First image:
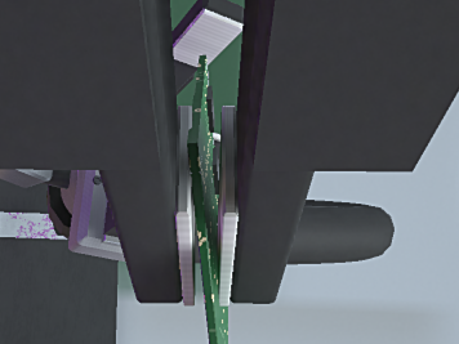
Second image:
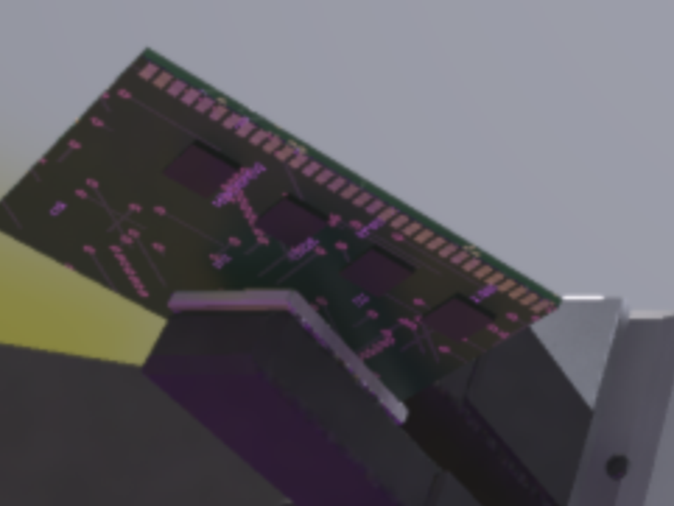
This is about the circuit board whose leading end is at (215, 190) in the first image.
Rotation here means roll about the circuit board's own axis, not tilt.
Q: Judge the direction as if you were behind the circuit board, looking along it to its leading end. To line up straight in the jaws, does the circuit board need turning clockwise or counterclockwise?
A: clockwise

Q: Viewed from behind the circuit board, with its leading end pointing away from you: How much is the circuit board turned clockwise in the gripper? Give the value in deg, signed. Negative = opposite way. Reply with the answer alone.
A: -5

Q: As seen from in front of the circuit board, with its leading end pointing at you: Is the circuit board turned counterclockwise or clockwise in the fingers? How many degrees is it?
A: 5° clockwise

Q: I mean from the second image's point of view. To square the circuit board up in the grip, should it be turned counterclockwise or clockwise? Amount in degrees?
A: 5° counterclockwise
